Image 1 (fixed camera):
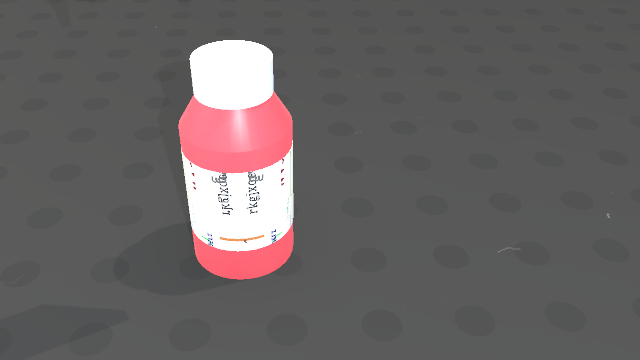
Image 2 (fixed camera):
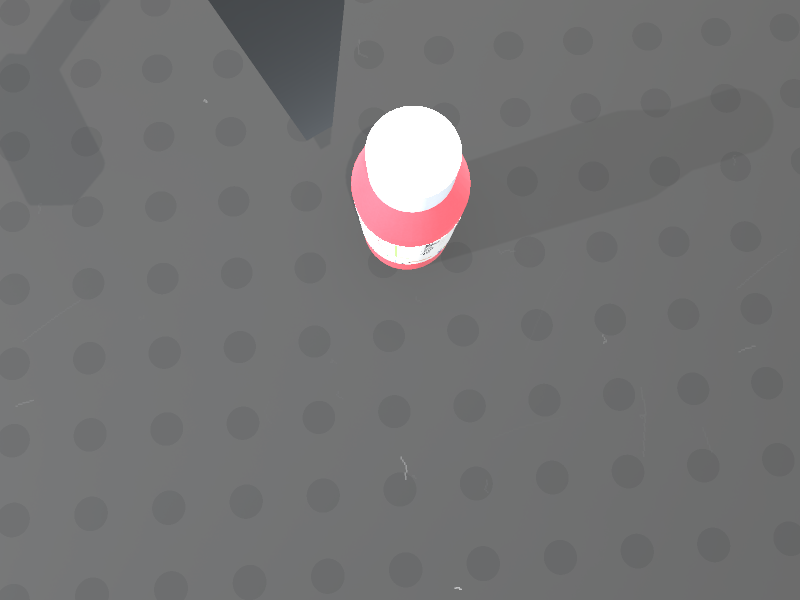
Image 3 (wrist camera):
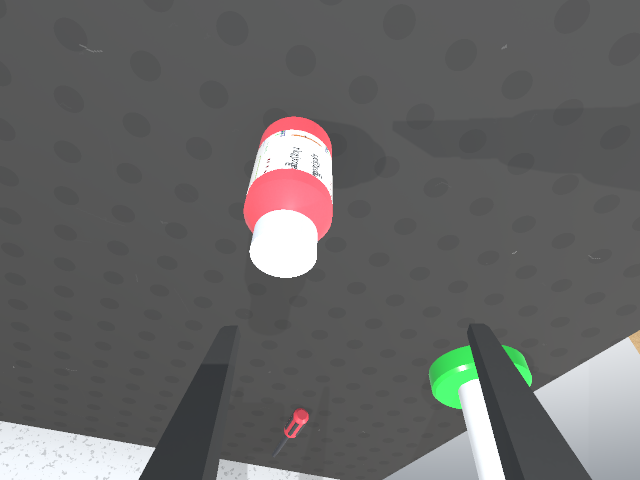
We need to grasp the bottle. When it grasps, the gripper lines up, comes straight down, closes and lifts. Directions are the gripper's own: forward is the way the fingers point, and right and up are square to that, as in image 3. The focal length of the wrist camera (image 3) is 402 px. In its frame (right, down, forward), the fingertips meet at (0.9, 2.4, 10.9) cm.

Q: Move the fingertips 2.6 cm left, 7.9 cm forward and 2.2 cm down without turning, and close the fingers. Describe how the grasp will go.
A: It's held firmly, and lifts cleanly.

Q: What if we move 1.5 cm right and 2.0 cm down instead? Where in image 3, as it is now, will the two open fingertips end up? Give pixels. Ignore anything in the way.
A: (299, 366) and (505, 365)

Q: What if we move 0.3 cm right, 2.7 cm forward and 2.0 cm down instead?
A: (269, 299) and (446, 297)

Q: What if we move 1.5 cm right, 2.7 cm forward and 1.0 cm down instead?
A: (300, 279) and (486, 276)

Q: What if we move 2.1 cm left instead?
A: (163, 330) and (389, 328)

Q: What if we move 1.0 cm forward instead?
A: (245, 300) and (459, 297)

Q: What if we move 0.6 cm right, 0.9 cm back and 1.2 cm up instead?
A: (247, 331) and (512, 329)

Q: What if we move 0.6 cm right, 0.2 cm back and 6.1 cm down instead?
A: (282, 429) and (450, 429)
